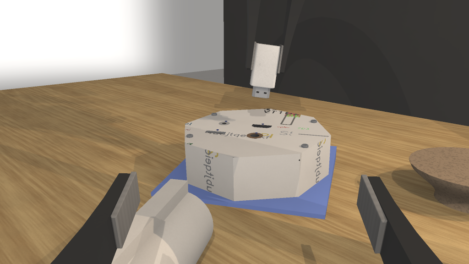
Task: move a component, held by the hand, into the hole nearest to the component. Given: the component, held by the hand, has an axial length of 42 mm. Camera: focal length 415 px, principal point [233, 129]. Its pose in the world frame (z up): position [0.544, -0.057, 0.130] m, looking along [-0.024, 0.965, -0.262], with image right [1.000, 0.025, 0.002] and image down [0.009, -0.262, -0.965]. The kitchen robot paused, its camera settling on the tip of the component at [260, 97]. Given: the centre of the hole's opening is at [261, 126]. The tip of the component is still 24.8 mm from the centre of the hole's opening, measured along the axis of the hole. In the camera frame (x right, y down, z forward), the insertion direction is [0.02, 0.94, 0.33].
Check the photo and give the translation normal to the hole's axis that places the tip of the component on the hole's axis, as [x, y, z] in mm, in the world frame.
[0.9, -0.3, 0.0]
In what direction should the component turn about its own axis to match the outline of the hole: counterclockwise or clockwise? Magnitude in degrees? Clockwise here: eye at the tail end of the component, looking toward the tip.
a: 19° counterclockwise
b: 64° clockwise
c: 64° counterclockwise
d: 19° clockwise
d
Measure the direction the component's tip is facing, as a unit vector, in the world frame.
[-0.12, -0.02, -0.99]
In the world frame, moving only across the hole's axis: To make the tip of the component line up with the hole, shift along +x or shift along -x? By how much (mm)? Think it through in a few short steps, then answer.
Move right ≈ 0.9 mm, along [1.00, -0.04, 0.02]
Move farther from the camera ≈ -0.3 mm, along [0.04, 1.00, 0.07]
x: 0.9 × 1.0 + -0.3 × 0.04 = 0.9 mm
Answer: 0.9 mm +x
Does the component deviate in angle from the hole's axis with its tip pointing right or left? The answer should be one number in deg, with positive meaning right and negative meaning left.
-8
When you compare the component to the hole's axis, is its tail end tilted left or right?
right
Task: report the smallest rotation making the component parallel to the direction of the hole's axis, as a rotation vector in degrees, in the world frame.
[5, -8, 0]
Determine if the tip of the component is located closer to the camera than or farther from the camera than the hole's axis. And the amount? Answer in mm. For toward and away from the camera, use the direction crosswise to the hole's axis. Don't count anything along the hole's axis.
Can't tell exactly from this view: somewhere between 4.0 mm closer and 7.0 mm farther. A closer look or another angle would help.
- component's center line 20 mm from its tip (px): [263, 72]
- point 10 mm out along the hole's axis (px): [261, 114]
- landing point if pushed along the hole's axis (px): [260, 126]
